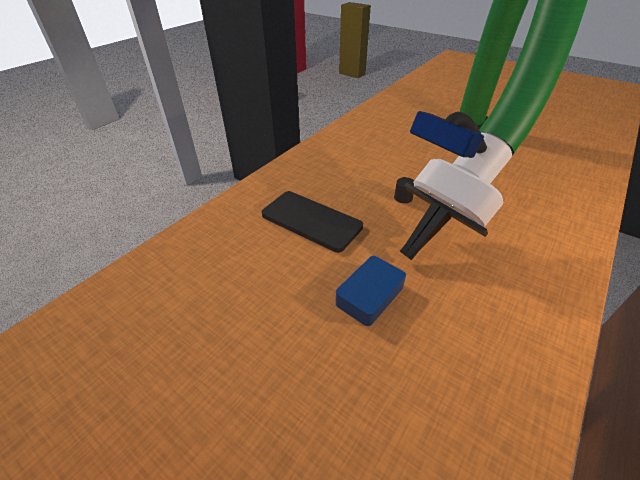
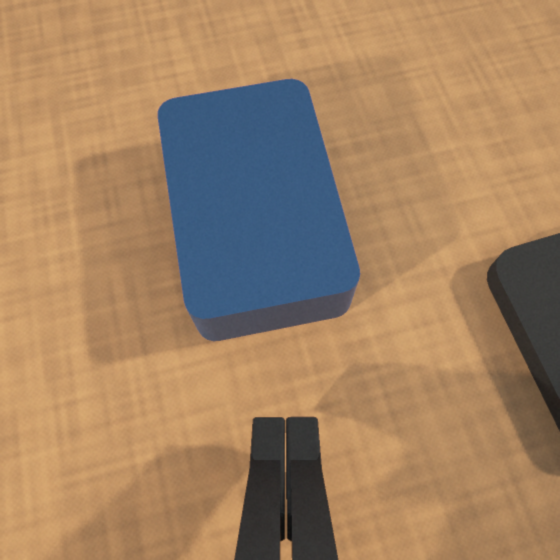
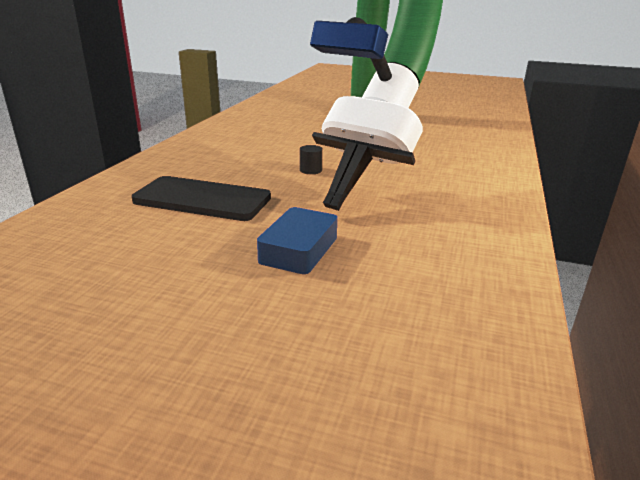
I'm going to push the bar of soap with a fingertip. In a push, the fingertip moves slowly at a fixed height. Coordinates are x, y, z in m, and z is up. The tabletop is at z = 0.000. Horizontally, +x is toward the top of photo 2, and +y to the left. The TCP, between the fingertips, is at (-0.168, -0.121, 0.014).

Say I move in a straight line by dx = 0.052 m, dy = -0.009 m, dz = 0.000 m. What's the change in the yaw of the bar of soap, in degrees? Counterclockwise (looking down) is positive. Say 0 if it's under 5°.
10

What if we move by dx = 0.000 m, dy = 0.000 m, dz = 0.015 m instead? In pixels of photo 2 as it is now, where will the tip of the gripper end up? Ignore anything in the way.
(285, 422)

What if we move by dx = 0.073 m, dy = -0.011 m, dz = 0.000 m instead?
(318, 193)

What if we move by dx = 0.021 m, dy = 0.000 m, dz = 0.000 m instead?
(285, 353)

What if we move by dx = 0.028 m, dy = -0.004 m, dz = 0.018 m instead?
(299, 310)
